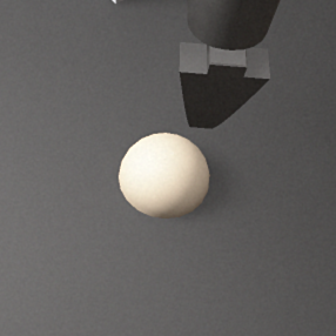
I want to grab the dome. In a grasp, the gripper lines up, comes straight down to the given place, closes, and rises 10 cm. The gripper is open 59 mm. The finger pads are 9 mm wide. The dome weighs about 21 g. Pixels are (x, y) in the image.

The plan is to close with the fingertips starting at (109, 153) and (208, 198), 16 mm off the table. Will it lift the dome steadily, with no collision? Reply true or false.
false
